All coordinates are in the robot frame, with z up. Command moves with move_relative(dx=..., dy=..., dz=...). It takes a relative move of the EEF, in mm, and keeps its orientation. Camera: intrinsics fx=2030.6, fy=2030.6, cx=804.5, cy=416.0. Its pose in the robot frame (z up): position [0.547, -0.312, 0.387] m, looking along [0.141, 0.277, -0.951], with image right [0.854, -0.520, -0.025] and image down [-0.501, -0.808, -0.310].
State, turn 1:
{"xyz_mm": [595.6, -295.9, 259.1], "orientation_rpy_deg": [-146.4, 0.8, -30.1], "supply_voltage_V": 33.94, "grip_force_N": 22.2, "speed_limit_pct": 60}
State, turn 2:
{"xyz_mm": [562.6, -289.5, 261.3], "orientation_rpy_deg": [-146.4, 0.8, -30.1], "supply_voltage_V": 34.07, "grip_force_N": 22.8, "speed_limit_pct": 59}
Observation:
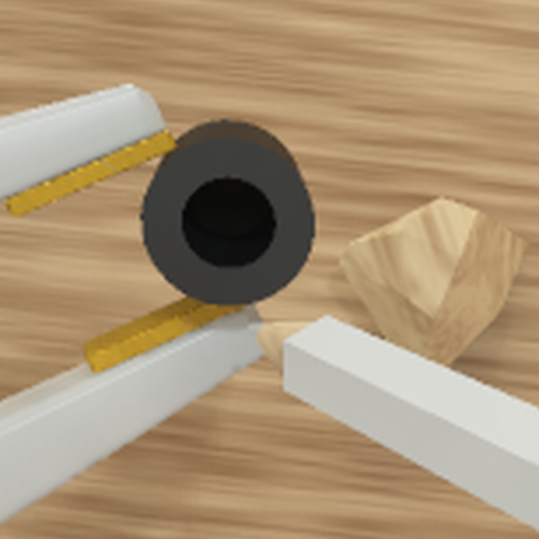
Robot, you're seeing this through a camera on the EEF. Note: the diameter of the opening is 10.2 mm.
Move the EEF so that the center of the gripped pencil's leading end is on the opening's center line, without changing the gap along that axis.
move_relative(dx=3.1, dy=8.4, dz=5.6)
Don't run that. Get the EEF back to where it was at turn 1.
move_relative(dx=33.0, dy=-6.4, dz=-2.2)
